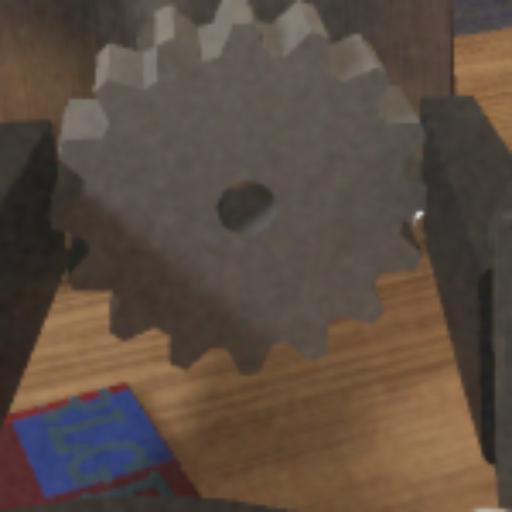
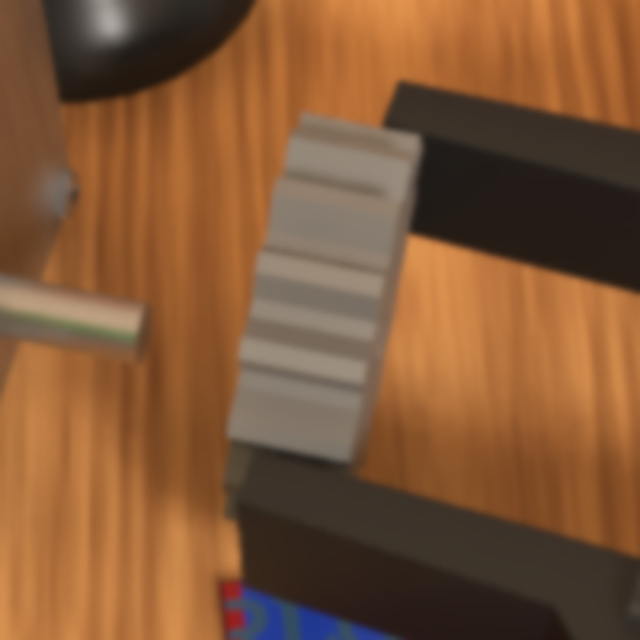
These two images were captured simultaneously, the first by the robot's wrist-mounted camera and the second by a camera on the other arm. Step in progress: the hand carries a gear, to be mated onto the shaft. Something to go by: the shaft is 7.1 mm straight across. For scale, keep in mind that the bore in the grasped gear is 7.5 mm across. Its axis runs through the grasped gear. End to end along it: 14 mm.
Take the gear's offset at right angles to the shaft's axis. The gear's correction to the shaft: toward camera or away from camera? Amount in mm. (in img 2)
Toward camera, 13.4 mm.
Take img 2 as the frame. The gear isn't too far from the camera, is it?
Yes, it is.
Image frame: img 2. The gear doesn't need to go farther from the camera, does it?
No, it doesn't.
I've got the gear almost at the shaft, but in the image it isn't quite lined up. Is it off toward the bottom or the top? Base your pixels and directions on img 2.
top
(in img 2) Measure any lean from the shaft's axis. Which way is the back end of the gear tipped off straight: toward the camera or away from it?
The back end is tipped away from the camera.
